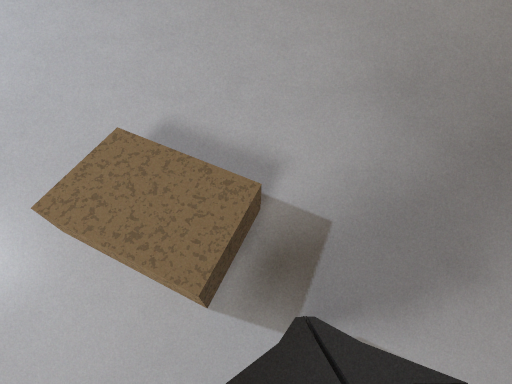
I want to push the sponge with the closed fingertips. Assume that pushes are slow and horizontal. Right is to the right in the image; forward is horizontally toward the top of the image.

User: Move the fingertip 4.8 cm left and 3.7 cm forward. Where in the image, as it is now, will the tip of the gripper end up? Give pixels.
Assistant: (201, 246)

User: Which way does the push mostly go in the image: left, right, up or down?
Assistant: left

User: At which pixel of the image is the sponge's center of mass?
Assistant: (157, 208)

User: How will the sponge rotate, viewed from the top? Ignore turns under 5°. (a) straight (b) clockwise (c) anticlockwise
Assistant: a

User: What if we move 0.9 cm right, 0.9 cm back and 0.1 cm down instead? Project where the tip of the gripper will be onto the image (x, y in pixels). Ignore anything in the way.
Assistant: (328, 354)
